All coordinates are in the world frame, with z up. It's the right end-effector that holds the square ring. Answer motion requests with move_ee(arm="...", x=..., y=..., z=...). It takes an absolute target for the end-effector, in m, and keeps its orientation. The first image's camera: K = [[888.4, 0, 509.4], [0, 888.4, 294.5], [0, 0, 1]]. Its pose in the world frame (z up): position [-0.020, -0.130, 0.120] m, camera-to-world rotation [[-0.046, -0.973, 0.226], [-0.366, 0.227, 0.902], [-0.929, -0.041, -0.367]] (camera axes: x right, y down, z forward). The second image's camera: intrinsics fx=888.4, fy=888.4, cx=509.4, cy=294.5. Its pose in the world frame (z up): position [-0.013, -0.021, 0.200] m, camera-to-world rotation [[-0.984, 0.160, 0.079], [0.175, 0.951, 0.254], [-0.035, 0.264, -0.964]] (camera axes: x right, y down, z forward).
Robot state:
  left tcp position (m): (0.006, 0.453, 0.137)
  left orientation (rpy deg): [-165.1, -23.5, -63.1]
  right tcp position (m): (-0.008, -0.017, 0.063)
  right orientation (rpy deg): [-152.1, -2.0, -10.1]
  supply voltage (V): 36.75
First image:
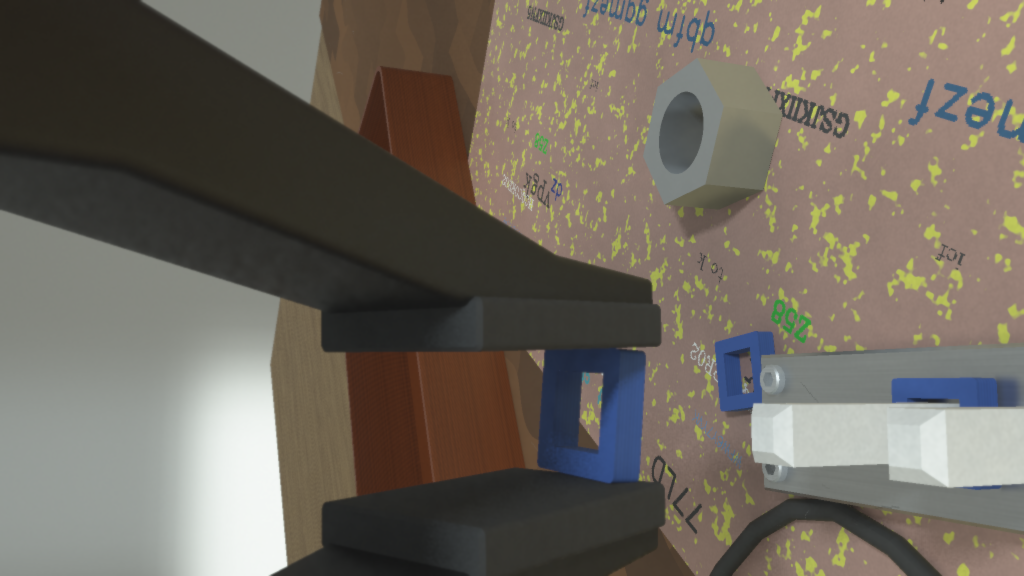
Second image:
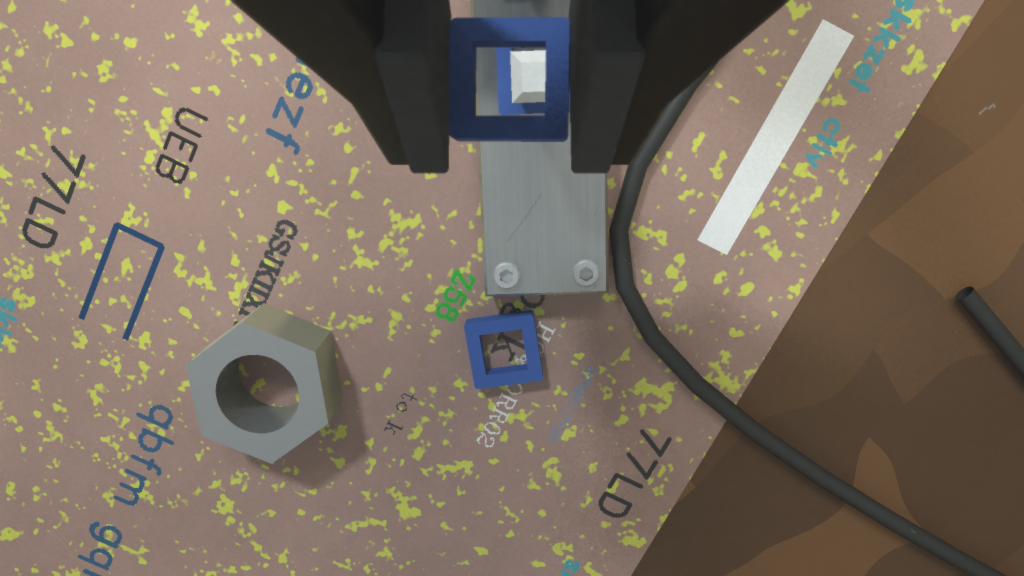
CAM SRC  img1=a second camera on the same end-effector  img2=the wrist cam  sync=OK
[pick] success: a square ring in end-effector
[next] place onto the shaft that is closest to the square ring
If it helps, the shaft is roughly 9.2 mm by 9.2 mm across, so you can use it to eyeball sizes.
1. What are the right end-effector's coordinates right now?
(-0.008, -0.017, 0.063)

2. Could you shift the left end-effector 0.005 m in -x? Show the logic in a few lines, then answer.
Now at (0.006, 0.453, 0.137)
Move by (-0.005, 0.000, 0.000)
x: 0.006 - 0.005 = 0.001
y: 0.453 + 0.000 = 0.453
z: 0.137 + 0.000 = 0.137
Final answer: move_ee(arm="left", x=0.001, y=0.453, z=0.137)

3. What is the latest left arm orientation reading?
[-165.1, -23.5, -63.1]
